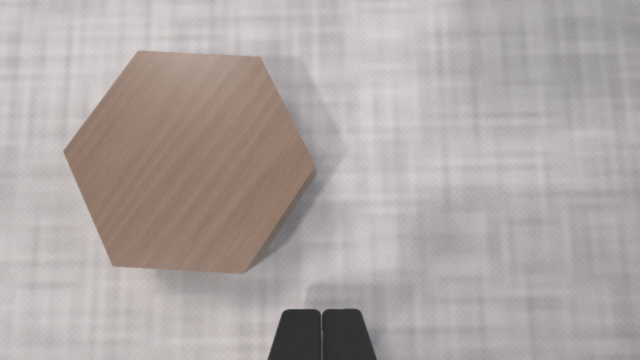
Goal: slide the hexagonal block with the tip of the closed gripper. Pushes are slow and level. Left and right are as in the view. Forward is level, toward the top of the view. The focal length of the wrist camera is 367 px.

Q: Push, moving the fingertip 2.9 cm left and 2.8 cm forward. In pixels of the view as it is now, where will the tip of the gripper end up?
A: (204, 230)

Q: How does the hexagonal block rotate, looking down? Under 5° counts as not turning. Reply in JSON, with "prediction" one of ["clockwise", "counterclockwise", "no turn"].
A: {"prediction": "clockwise"}

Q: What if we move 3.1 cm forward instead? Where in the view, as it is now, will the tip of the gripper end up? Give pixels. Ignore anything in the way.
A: (321, 219)
